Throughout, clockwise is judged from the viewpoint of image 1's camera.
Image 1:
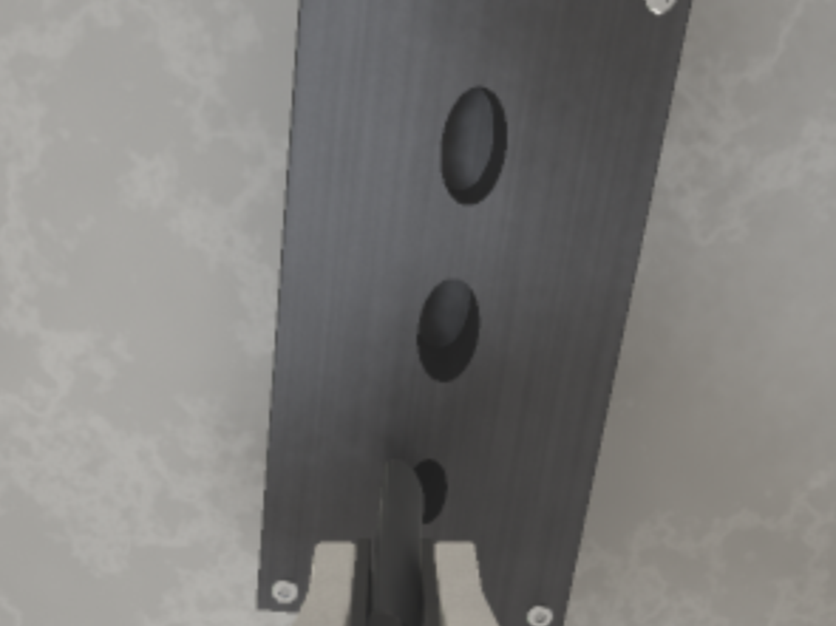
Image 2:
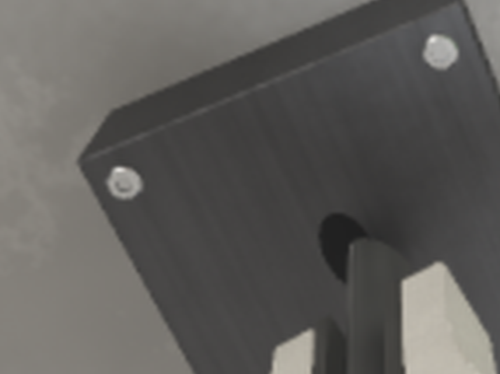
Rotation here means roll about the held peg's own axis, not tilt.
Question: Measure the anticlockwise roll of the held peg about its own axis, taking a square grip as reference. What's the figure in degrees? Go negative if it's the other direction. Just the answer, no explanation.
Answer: 23
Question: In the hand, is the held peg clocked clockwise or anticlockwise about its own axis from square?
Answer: Anticlockwise
